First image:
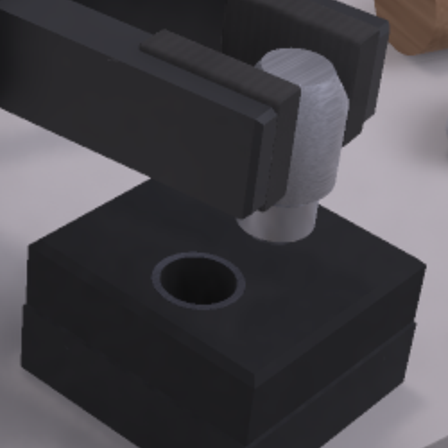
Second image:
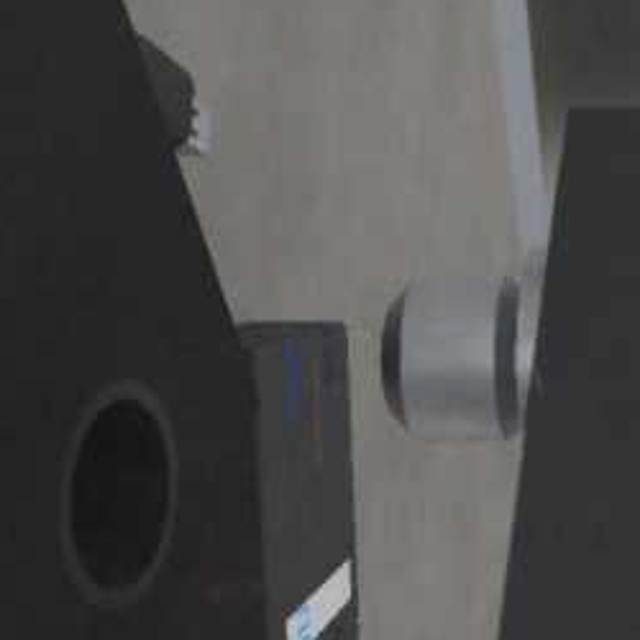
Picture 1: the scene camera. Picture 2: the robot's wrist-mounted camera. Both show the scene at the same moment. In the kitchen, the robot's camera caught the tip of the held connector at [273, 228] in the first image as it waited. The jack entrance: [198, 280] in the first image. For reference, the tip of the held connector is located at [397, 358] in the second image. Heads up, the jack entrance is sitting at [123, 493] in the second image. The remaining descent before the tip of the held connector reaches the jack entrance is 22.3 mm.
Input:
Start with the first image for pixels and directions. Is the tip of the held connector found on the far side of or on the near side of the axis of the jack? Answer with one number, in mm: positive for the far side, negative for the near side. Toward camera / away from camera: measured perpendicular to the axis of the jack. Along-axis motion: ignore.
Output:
-7.5
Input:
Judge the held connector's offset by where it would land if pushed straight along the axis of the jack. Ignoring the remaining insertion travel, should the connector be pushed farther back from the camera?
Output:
Yes.
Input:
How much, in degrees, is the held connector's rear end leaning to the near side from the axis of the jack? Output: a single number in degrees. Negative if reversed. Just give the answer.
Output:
0.0
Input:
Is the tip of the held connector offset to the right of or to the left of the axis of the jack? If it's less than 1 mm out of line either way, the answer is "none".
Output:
Right
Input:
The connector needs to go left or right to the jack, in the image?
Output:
Left
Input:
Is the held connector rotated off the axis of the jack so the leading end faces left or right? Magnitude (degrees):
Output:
0.0°
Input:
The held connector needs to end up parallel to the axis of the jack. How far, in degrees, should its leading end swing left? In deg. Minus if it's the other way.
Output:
0.0
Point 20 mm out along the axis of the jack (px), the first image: [207, 208]
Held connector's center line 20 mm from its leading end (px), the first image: [285, 149]
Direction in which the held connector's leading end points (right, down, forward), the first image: [-0.11, 0.79, 0.60]
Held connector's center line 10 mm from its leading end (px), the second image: [494, 358]
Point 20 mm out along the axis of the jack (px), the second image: [340, 493]
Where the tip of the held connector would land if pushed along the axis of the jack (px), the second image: [179, 358]
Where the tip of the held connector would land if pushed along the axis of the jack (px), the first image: [261, 309]
